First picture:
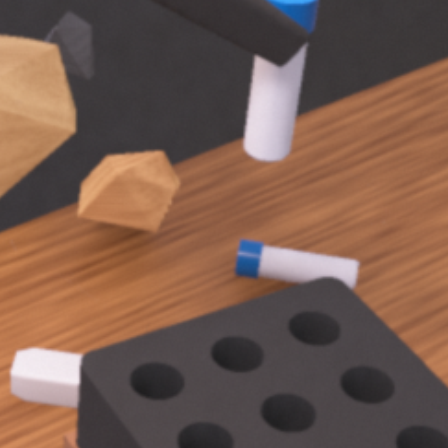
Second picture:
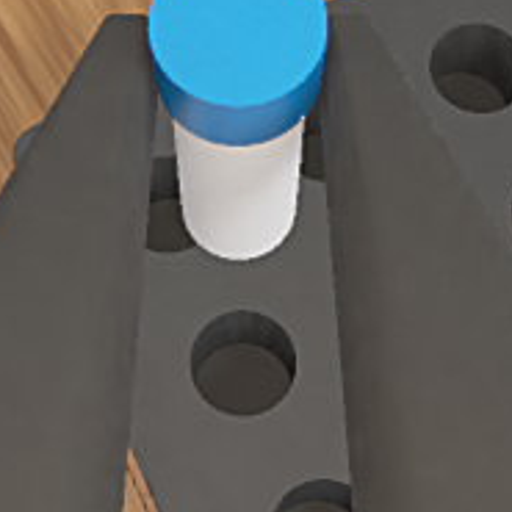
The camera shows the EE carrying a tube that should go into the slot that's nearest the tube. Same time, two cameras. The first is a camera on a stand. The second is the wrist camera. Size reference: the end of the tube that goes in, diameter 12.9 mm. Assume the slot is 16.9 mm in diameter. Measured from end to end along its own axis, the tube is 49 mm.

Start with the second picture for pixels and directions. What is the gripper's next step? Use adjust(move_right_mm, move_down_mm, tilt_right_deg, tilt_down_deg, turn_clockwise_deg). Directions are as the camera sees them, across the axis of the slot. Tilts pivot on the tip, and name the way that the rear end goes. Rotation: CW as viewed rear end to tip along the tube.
adjust(0.7, 0.0, 0, 0, 0)
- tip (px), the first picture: [266, 150]
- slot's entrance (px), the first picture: [237, 354]
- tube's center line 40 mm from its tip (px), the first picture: [285, 22]
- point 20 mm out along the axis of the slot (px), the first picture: [244, 305]
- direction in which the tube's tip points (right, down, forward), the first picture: [-0.05, 0.74, 0.67]
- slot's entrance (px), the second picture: [243, 362]
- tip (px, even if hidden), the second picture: [238, 207]
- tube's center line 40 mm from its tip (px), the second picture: [238, 67]
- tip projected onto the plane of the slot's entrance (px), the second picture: [238, 362]
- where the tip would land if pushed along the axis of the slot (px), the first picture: [237, 352]
